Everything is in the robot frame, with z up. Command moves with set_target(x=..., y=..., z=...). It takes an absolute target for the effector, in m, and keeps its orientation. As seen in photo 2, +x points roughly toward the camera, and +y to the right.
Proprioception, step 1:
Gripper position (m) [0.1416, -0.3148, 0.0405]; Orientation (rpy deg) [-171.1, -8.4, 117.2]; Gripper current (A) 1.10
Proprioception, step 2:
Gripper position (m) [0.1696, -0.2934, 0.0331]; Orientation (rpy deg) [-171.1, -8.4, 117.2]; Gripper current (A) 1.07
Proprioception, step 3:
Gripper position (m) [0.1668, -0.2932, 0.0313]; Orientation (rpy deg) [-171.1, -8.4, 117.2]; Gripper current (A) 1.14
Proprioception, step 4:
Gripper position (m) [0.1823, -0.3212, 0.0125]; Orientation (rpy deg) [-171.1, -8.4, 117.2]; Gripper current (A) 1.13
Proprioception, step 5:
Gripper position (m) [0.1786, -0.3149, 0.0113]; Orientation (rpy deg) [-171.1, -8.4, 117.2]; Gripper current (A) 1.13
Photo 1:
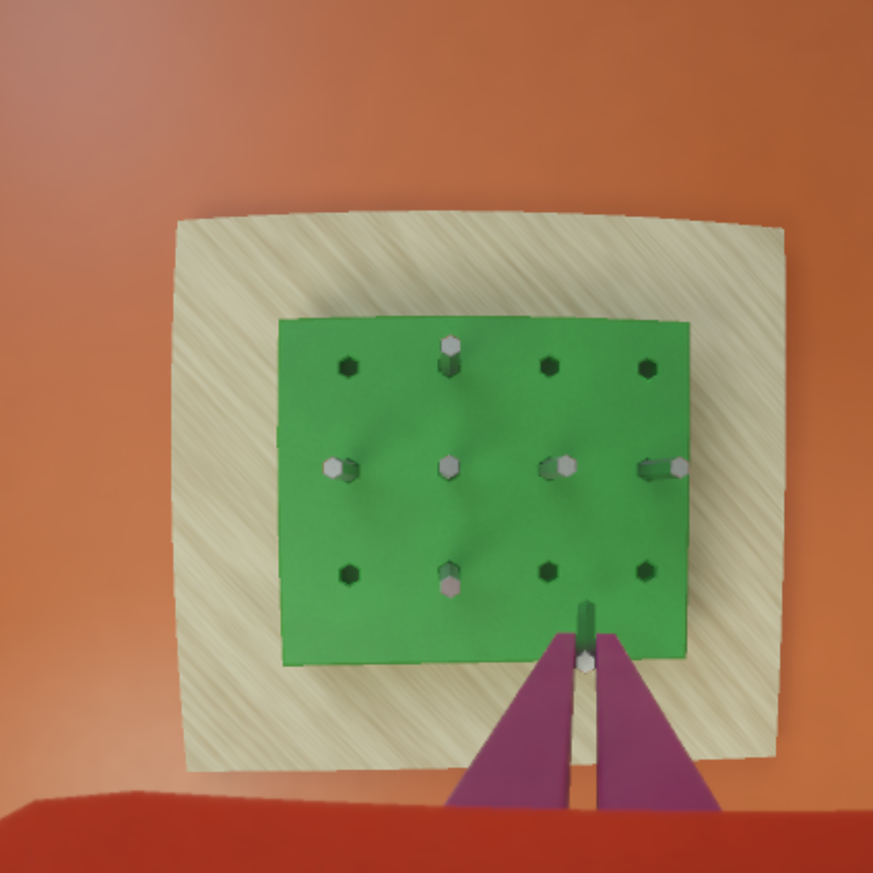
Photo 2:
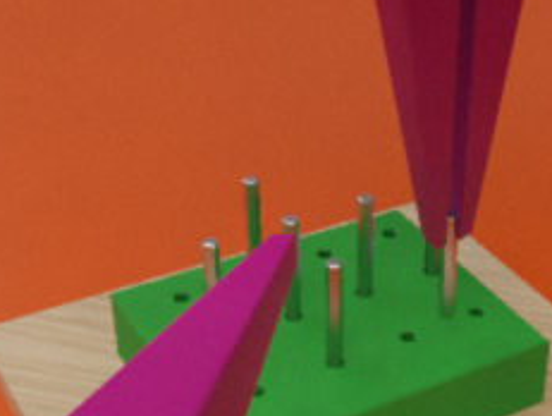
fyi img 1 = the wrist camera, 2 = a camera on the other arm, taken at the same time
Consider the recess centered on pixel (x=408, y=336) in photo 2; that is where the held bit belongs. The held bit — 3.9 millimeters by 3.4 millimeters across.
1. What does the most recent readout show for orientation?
[-171.1, -8.4, 117.2]
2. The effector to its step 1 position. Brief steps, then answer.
Now at [0.1786, -0.3149, 0.0113]
Move by [-0.0370, 0.0001, 0.0292]
x: 0.1786 - 0.0370 = 0.1416
y: -0.3149 + 0.0001 = -0.3148
z: 0.0113 + 0.0292 = 0.0405
So: set_target(x=0.1416, y=-0.3148, z=0.0405)
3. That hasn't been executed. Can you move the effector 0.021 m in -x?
set_target(x=0.1576, y=-0.3149, z=0.0113)
